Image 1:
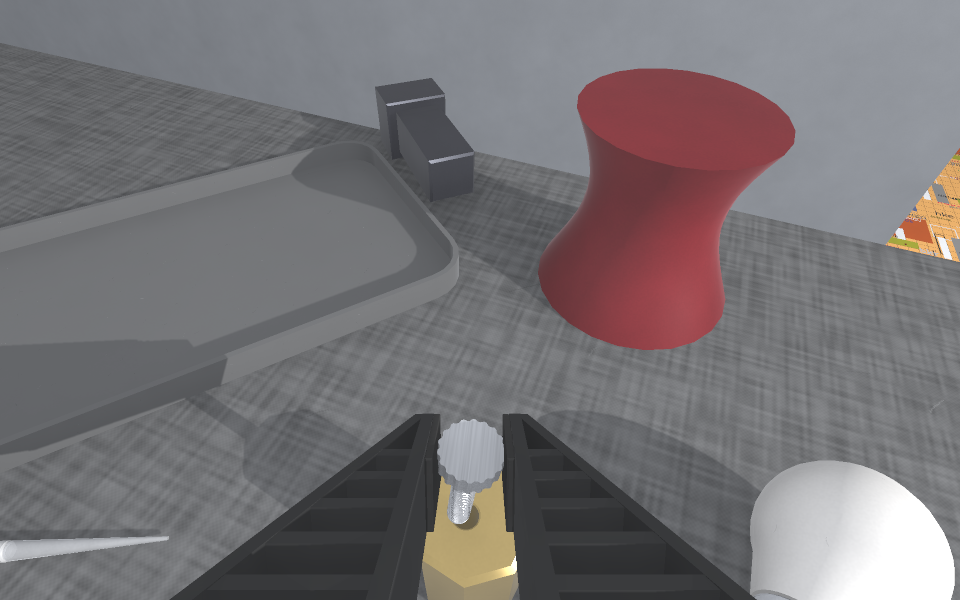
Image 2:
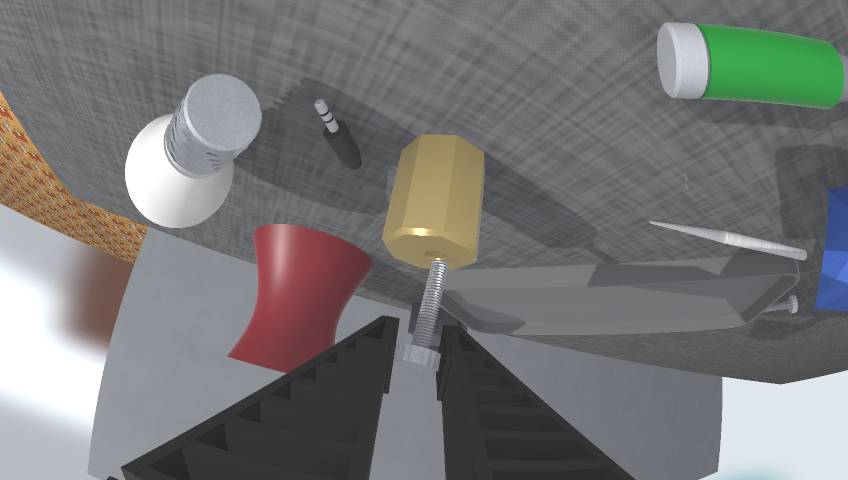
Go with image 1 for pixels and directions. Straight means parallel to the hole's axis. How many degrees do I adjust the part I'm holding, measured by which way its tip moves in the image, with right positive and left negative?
5°
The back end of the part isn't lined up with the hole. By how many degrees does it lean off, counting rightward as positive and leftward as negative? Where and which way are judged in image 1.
+5°
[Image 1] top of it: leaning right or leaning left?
right
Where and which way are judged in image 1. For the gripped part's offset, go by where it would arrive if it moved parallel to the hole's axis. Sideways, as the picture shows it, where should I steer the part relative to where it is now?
Further right
